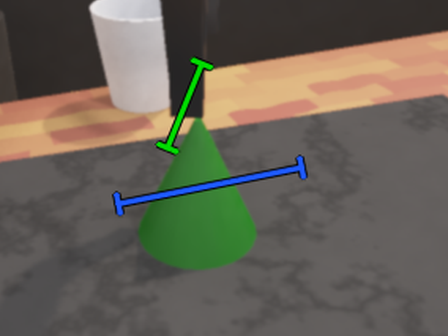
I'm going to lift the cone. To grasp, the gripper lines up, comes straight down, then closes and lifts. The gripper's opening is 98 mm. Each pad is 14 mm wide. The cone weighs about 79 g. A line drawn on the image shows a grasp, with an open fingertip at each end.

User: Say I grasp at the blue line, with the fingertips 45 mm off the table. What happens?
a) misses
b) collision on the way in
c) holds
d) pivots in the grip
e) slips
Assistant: a
